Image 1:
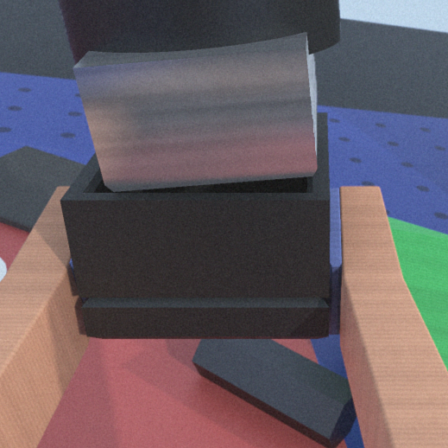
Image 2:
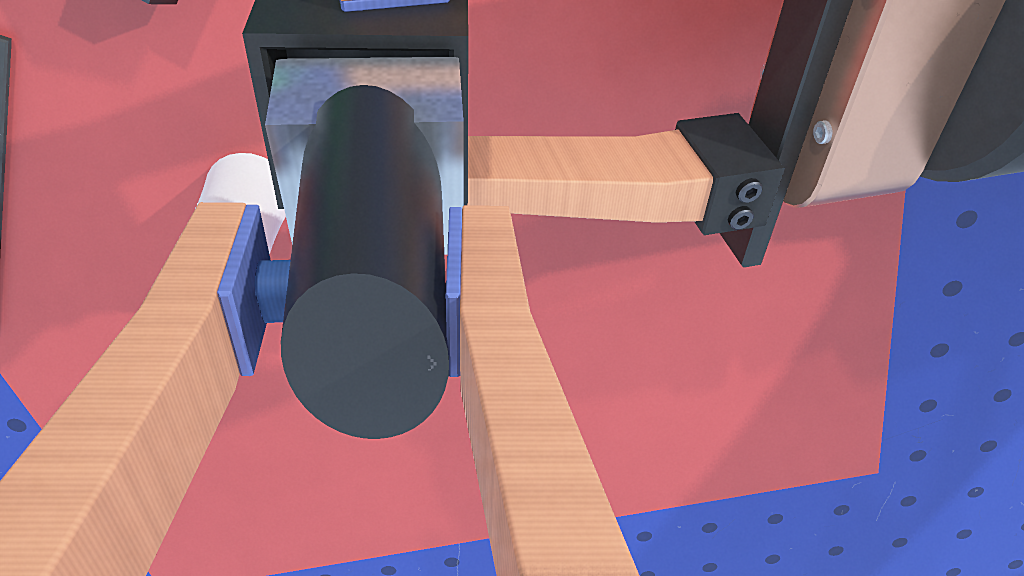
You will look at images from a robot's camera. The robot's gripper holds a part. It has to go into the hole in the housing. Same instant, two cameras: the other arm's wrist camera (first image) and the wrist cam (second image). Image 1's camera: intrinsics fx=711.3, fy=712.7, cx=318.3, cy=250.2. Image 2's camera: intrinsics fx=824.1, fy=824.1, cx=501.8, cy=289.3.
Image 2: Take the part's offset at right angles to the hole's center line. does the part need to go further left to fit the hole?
yes

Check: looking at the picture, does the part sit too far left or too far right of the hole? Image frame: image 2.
Too far right

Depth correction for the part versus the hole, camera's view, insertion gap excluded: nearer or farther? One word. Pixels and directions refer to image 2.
farther

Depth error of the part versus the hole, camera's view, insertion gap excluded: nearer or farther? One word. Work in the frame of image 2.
nearer

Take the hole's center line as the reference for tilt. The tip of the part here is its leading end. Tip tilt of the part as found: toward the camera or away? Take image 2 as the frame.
As found, the tip is tilted 4.3° toward the camera.

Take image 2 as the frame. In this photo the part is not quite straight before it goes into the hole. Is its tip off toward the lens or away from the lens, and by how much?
Toward the lens, 4.3°

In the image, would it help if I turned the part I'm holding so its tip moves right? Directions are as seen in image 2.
Yes

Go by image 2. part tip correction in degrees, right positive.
3.4

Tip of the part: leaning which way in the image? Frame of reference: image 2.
Left
